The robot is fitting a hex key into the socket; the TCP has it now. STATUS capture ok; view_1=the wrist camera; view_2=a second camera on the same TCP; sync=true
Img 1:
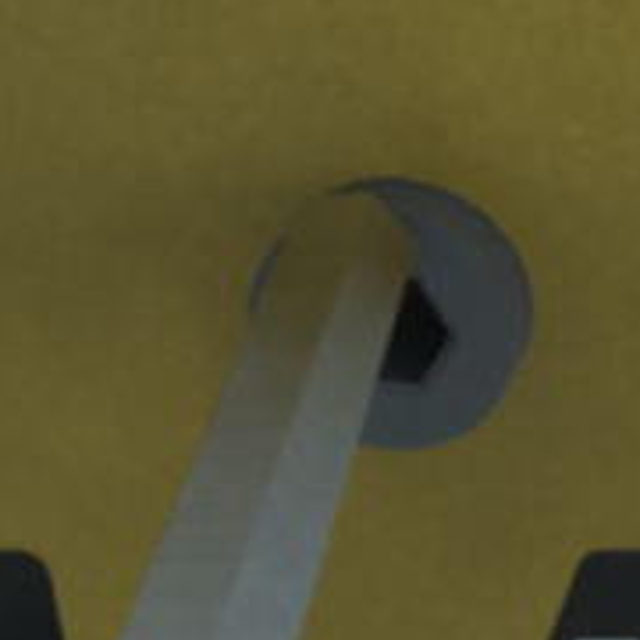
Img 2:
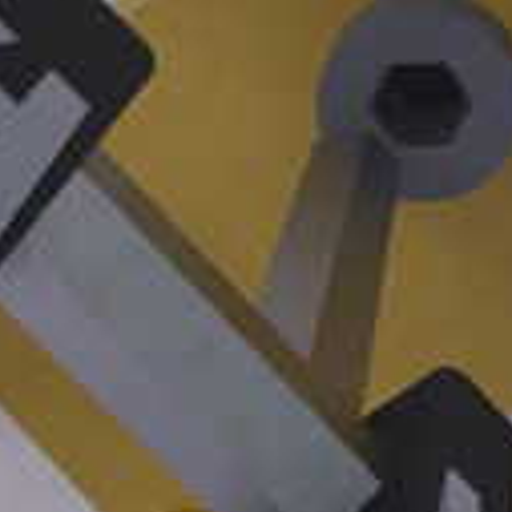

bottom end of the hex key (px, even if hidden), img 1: [350, 240]
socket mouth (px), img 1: [382, 333]
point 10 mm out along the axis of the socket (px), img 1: [337, 402]
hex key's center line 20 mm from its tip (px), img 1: [282, 430]
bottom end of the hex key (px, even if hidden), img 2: [350, 174]
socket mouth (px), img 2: [420, 108]
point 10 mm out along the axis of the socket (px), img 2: [408, 158]
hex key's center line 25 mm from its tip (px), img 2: [323, 277]
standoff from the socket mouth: 2.5 mm
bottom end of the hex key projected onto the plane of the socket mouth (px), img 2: [354, 162]
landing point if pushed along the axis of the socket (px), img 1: [361, 226]

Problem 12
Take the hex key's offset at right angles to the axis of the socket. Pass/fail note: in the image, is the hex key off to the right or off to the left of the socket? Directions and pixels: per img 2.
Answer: Off to the left

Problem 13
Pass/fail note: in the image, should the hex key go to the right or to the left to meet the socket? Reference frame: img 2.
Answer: To the right

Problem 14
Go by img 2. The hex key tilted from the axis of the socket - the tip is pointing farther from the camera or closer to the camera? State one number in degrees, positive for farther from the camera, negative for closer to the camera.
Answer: 10

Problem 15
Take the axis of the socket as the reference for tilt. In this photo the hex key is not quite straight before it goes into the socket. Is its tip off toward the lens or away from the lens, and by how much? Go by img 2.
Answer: Away from the lens, 10°

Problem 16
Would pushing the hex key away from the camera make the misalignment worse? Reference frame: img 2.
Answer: Yes

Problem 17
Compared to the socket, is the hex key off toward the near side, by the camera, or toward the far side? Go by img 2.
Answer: Toward the far side, 6.4 mm.

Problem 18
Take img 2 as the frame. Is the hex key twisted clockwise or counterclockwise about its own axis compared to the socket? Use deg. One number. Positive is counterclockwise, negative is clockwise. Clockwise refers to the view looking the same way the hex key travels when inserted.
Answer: 6

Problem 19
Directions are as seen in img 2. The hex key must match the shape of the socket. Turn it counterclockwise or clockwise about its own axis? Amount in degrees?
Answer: 6° clockwise

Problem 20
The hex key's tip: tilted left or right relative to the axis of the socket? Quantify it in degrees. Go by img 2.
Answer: 1° left
